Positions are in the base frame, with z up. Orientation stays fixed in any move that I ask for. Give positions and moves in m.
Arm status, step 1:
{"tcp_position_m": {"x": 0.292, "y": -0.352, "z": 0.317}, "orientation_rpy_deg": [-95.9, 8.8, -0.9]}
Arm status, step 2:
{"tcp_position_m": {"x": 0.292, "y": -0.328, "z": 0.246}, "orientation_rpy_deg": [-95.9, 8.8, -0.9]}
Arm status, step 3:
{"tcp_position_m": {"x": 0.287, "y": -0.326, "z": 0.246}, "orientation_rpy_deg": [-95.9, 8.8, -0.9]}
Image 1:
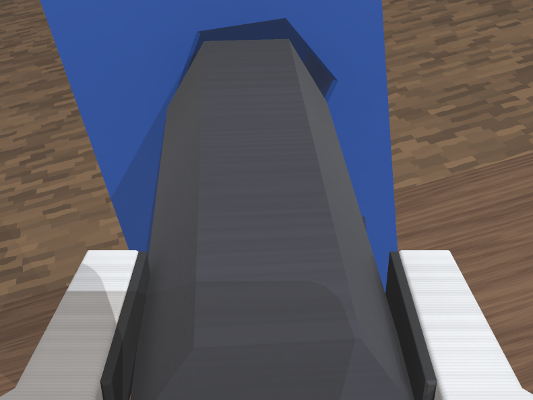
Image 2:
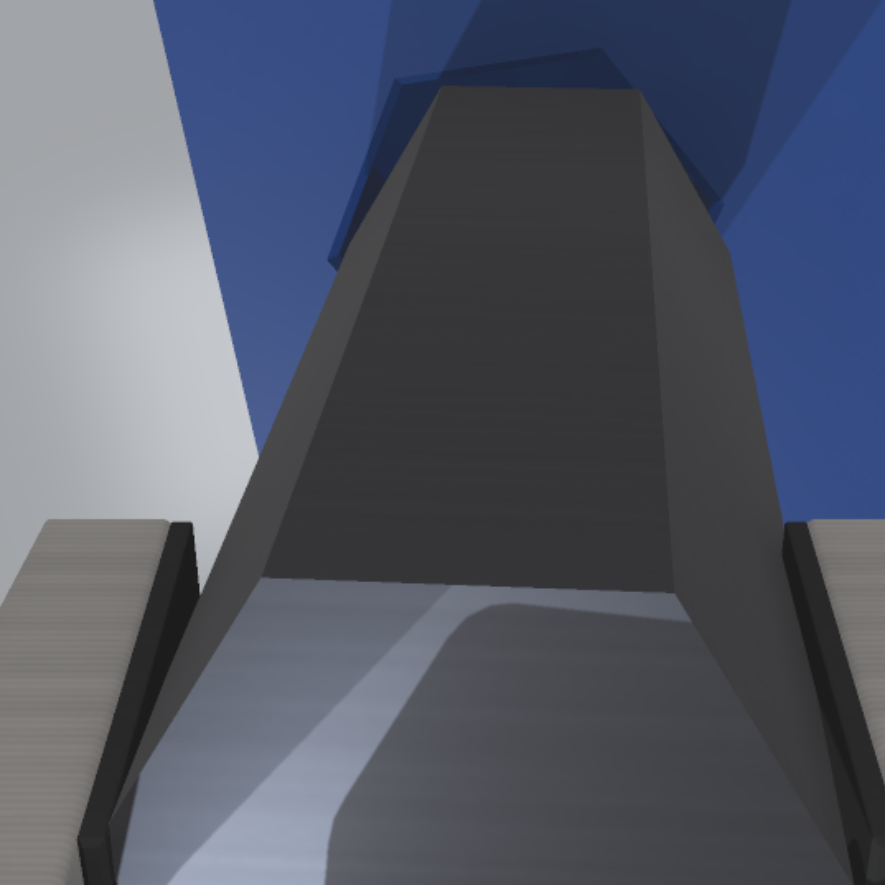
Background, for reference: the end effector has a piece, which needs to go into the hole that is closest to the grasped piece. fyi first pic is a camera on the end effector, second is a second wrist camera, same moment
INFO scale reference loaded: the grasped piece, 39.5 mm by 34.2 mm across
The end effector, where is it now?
{"x": 0.287, "y": -0.326, "z": 0.246}

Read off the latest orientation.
[-95.9, 8.8, -0.9]
